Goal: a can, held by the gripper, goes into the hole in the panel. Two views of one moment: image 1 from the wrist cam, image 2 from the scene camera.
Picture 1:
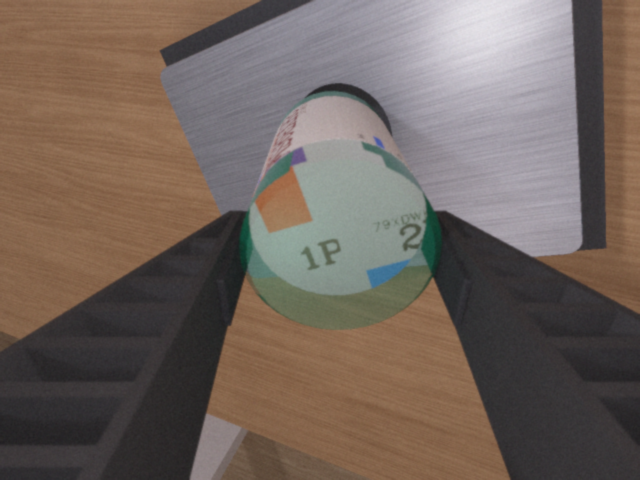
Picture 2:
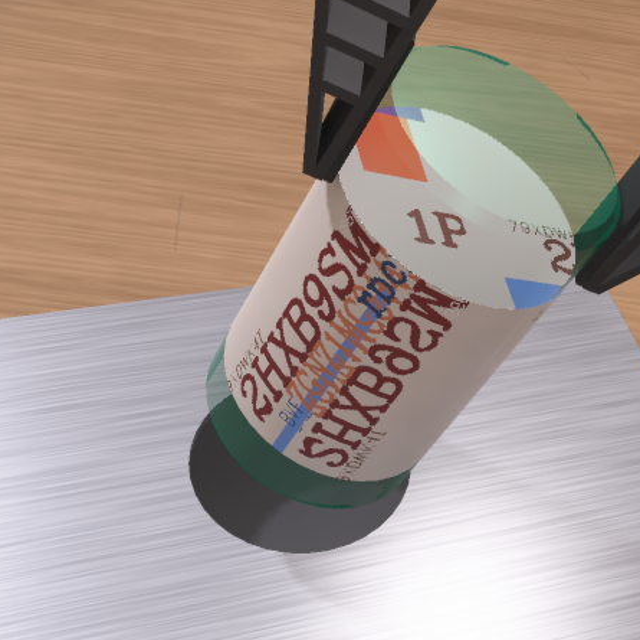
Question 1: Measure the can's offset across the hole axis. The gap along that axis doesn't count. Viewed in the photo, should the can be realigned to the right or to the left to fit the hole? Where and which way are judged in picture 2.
Left
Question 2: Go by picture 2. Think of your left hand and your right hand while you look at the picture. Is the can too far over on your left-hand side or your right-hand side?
It's too far over on the right-hand side.
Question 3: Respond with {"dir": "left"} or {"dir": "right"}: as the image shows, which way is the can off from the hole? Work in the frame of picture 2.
{"dir": "right"}
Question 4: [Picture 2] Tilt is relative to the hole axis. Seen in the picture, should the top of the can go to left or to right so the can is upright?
left
